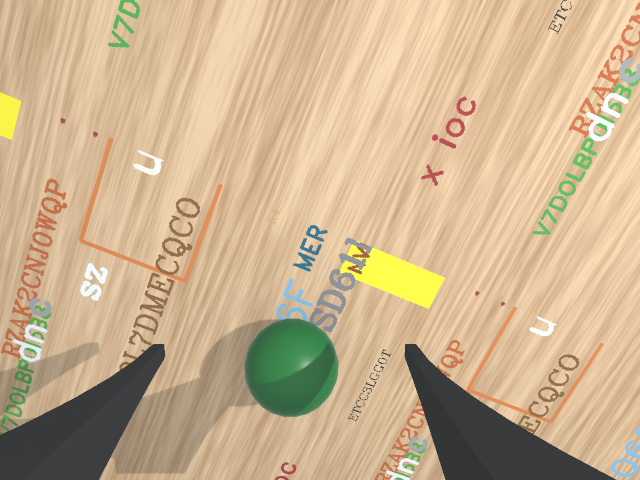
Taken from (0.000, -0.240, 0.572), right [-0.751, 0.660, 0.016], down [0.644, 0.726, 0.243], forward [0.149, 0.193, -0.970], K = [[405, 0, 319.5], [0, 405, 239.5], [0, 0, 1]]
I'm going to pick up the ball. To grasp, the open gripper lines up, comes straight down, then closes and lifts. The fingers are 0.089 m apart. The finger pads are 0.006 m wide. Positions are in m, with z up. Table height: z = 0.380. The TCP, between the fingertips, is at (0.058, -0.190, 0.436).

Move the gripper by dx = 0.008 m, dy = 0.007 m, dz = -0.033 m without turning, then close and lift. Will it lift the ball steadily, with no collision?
No.

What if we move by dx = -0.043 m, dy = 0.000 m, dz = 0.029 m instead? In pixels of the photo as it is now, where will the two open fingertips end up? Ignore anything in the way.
(233, 310) and (545, 310)

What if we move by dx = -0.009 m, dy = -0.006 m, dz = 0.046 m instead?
(107, 404) and (456, 403)
